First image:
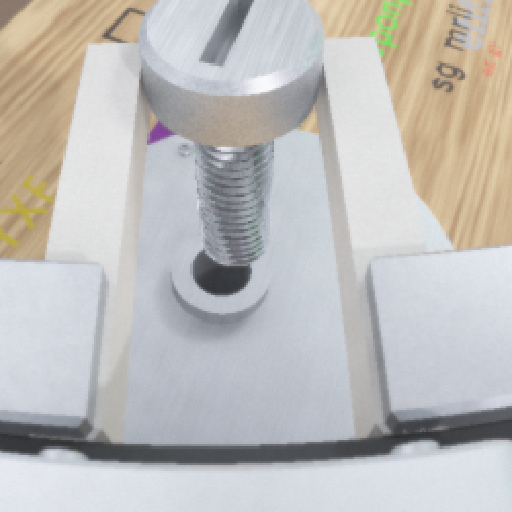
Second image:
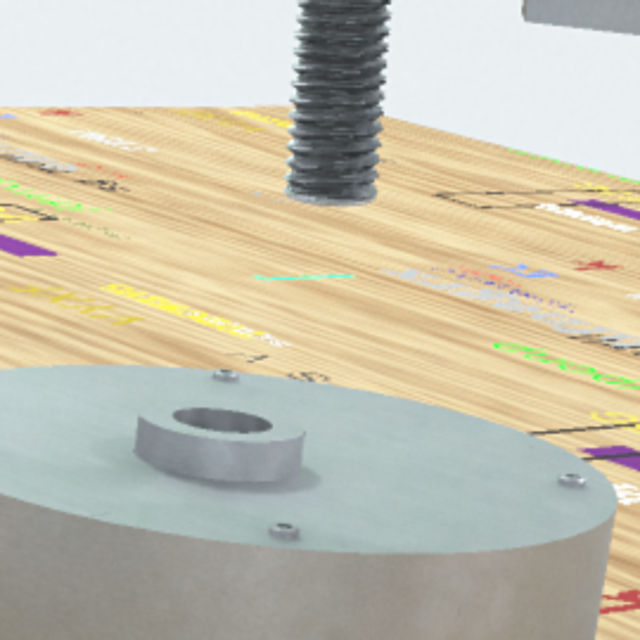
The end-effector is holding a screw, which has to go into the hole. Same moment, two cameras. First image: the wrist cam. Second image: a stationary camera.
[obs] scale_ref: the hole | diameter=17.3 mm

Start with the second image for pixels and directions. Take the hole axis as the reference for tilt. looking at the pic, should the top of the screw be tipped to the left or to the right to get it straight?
right
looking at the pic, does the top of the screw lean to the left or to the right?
left
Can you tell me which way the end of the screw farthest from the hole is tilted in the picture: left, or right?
Left
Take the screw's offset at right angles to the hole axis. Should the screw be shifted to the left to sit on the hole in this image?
Yes
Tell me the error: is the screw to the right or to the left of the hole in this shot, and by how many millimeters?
To the right, 13 millimeters
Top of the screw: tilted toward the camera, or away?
Toward
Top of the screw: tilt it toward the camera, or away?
Away
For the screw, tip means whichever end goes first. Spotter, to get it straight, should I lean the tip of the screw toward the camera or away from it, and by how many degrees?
Toward the camera, 3°
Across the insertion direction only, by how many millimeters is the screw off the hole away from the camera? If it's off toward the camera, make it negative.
-4 mm
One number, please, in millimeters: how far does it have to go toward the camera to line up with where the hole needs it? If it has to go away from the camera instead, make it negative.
-4 mm
